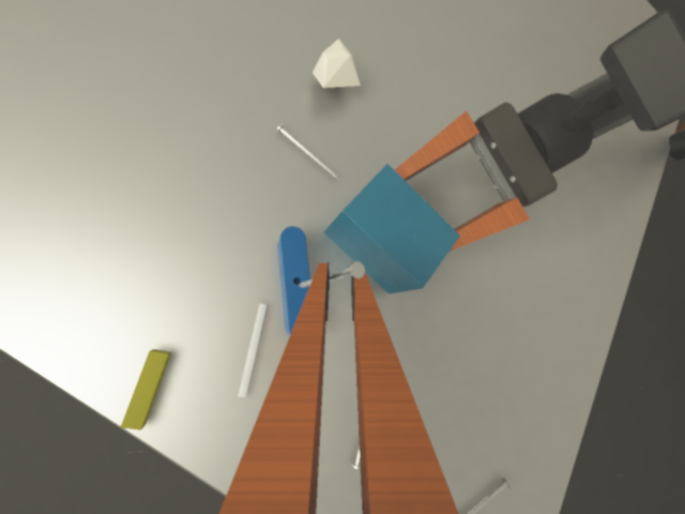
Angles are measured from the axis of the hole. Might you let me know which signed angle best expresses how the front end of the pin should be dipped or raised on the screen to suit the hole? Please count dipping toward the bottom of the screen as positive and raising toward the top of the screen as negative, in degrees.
-2°
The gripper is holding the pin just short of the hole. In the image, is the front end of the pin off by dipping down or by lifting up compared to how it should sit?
down
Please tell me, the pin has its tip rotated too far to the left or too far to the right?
Too far to the left.
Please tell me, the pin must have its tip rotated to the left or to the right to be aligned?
To the right.
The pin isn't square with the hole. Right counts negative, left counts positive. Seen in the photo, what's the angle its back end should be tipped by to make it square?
15°
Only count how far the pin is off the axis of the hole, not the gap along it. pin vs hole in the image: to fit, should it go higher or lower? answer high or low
high
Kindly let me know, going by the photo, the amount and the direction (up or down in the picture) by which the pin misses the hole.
Down, 5.6 mm
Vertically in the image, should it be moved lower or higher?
Higher
